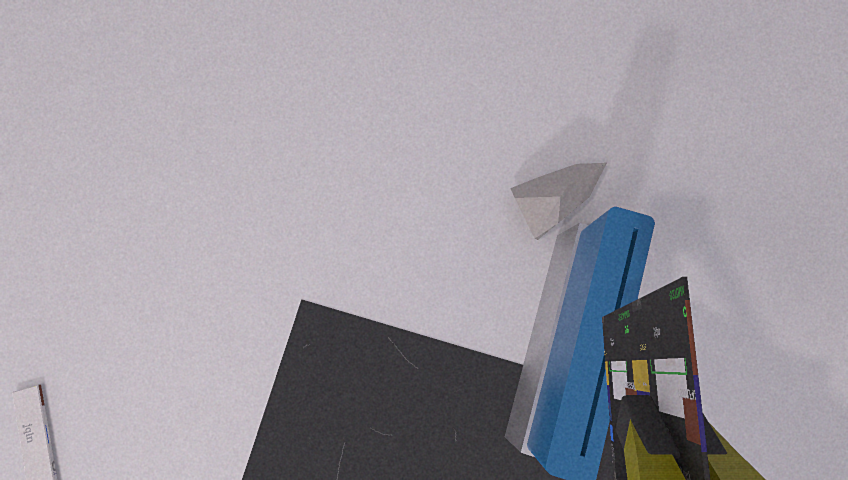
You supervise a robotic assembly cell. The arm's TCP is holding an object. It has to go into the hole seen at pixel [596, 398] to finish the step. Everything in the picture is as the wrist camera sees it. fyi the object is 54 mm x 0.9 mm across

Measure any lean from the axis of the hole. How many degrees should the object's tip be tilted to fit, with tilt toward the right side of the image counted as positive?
-7°
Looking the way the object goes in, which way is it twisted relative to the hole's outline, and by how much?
Counterclockwise, 17°
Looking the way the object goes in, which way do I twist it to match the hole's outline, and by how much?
Clockwise, 17°
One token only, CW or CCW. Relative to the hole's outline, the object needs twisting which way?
CW
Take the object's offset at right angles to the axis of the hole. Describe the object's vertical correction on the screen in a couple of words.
Move it down
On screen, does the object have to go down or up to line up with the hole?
Down
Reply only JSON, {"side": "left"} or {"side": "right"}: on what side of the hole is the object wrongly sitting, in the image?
{"side": "left"}
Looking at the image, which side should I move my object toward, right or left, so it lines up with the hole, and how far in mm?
Right, 19.8 mm
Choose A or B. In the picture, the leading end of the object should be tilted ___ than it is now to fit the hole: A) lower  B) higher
B
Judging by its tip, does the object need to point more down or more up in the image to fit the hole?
up
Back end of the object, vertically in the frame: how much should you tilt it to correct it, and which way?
2°, down
